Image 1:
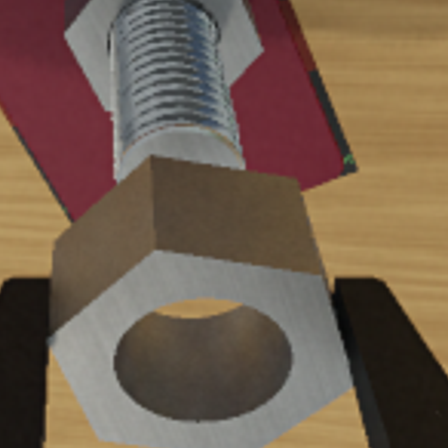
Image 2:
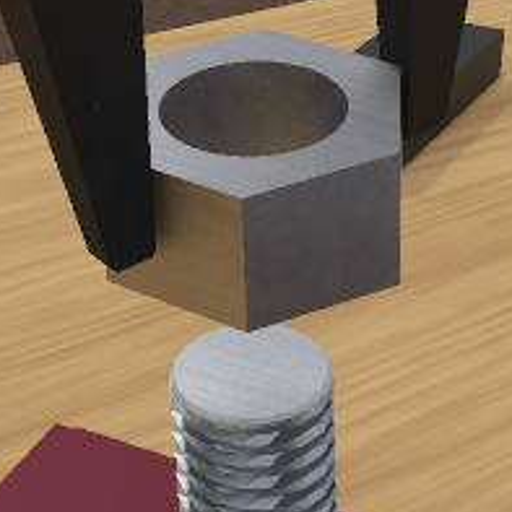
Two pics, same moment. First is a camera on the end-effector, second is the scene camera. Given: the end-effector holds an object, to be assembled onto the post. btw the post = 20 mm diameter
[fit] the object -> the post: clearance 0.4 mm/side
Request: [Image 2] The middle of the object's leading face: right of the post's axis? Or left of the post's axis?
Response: Right
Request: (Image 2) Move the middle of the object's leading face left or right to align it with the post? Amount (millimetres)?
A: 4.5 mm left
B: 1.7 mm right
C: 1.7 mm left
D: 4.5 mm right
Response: C
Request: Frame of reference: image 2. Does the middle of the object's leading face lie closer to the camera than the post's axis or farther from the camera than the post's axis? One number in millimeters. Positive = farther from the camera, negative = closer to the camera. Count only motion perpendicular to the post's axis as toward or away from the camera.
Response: -2.3
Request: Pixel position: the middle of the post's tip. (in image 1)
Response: (180, 180)
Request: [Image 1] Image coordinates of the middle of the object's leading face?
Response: (192, 261)
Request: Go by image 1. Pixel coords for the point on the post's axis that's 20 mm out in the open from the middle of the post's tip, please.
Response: (192, 275)
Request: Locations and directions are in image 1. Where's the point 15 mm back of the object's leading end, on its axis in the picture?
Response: (201, 350)
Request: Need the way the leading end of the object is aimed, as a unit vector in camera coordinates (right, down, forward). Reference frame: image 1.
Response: [0.02, -0.53, 0.85]
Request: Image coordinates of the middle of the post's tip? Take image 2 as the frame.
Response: (250, 369)
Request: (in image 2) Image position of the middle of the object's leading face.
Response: (258, 237)
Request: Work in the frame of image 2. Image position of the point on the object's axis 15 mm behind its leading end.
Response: (253, 122)
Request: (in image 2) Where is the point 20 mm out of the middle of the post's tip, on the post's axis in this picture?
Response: (242, 228)
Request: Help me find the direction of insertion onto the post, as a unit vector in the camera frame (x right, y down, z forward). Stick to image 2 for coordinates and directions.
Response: [0.06, 0.87, 0.48]
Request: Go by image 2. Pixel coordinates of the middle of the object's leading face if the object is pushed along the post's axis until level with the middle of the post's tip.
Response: (266, 380)
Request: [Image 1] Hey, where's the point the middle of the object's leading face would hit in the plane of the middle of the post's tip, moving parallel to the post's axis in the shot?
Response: (180, 165)
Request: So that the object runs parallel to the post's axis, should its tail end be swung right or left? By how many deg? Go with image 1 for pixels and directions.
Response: Right, 1 degree
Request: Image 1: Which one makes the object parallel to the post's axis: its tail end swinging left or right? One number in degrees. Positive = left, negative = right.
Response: -1
